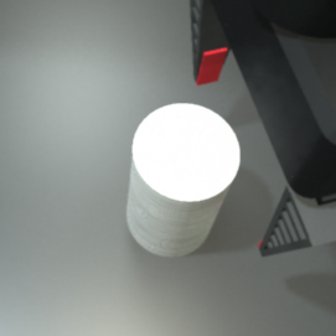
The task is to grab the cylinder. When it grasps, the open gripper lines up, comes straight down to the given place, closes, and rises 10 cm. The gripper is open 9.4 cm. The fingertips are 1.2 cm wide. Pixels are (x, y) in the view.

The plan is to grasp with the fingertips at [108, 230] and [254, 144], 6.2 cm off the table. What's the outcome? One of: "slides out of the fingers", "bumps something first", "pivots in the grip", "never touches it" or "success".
success
